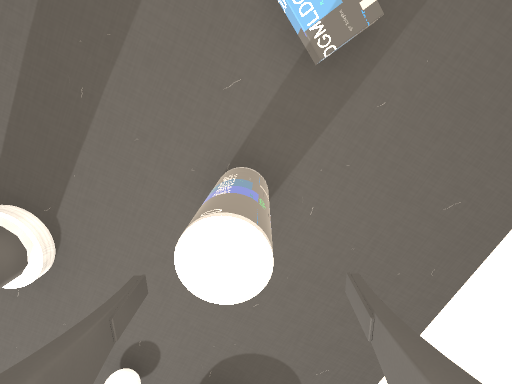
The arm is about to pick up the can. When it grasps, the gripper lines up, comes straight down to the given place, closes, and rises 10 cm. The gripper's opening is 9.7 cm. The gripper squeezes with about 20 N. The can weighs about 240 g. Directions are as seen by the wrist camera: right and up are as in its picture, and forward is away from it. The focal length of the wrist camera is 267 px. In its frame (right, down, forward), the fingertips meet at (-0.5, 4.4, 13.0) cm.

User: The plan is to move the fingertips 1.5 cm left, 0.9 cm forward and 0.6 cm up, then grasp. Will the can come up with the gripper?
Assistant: No

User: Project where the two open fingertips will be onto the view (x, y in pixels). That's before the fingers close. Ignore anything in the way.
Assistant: (126, 266) and (311, 264)

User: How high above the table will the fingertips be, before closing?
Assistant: 13.6 cm

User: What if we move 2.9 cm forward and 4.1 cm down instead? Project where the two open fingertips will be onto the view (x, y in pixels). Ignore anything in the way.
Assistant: (166, 334) and (329, 334)

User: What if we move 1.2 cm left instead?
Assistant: (122, 283) and (320, 282)
